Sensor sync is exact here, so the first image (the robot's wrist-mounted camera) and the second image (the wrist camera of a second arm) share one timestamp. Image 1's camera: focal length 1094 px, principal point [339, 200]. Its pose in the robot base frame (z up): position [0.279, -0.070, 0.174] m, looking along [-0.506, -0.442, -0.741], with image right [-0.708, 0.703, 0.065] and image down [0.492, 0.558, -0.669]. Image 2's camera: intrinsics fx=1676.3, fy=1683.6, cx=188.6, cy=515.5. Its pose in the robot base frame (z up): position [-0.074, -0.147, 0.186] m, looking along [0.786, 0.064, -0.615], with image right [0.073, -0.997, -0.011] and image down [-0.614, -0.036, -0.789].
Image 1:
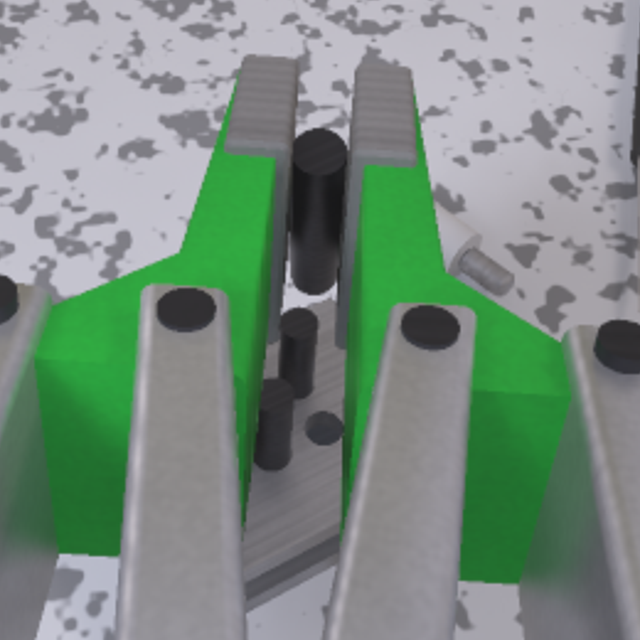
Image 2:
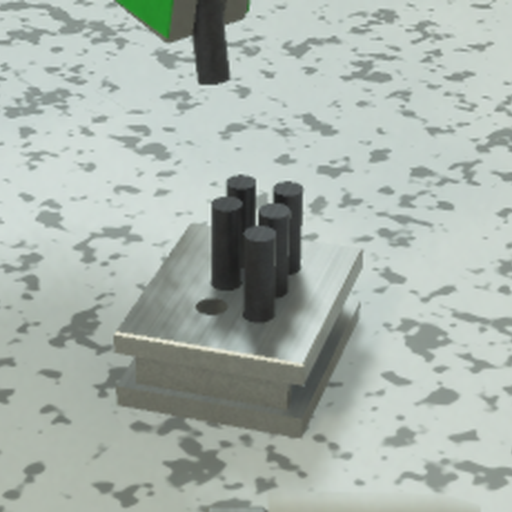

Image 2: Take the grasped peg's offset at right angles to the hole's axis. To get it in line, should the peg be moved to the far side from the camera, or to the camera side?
To the camera side, 4.9 mm.
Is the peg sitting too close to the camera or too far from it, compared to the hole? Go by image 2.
Too far
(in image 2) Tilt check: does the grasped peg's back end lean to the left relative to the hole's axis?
Yes
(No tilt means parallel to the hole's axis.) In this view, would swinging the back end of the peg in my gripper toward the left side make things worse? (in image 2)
Yes
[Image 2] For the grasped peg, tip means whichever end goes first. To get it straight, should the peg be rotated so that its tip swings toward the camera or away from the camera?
Away from the camera
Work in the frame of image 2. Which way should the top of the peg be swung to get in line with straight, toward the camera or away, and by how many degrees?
Toward the camera, 10°
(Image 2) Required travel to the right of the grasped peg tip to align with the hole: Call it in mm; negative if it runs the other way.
-0.6
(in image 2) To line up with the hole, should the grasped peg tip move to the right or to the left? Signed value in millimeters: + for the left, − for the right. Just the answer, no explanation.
0.6
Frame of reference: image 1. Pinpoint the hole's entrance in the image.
[323, 428]
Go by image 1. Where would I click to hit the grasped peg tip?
[314, 274]
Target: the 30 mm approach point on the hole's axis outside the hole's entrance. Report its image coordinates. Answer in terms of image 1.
[335, 319]
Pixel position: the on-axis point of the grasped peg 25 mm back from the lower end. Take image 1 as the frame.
[318, 173]
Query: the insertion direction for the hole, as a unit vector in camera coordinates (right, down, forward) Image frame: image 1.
[-0.07, 0.67, 0.74]
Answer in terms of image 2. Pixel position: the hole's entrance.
[211, 306]
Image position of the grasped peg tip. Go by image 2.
[214, 80]
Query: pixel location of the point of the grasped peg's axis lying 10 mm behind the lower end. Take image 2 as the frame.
[207, 24]
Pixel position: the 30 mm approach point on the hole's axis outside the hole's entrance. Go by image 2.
[211, 165]
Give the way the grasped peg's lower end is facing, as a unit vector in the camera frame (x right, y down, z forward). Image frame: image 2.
[0.13, 0.87, 0.47]
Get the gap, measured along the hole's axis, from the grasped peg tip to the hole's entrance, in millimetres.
44.3 mm
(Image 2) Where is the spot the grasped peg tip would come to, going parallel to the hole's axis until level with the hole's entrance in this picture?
[214, 293]
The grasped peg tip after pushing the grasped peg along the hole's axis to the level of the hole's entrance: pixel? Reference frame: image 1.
[300, 445]
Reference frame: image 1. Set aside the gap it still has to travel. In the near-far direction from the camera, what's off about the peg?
It's too near the camera.
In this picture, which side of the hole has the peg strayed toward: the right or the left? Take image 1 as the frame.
It has strayed toward the left.
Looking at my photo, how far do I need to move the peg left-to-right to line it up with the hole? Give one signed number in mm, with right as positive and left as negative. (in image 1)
+3.5 mm
